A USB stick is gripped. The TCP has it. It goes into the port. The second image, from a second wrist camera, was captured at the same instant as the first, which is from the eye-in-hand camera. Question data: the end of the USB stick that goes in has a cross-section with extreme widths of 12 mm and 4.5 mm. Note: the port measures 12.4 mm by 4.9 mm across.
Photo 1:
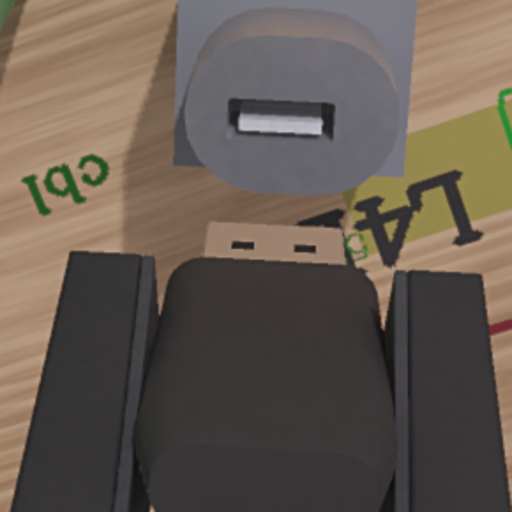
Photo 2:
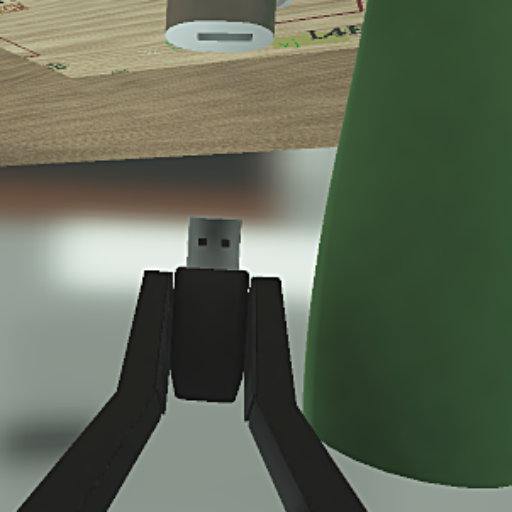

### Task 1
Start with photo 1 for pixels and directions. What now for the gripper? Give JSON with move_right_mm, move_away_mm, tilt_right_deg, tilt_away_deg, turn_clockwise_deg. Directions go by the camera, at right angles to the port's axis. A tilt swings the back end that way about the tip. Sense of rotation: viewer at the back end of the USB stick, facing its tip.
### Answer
{"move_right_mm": 0.0, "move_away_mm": 0.0, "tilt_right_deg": 0, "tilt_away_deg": 0, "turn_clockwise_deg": 0}
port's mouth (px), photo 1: (280, 121)
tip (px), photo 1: (273, 247)
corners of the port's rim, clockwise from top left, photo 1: (227, 97), (335, 103), (333, 144), (226, 138)
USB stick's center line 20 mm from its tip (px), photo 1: (269, 342)
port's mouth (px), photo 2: (224, 37)
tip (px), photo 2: (215, 217)
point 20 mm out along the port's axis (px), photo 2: (220, 125)
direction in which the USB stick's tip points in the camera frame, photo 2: [0.05, -1.00, -0.04]
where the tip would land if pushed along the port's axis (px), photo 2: (224, 37)
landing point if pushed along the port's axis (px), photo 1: (280, 121)
